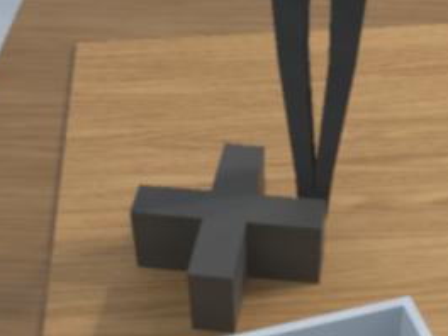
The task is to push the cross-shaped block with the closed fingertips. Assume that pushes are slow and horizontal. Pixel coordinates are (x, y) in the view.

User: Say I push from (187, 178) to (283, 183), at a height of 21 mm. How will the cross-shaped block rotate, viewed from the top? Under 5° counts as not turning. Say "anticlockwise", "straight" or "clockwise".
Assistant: clockwise
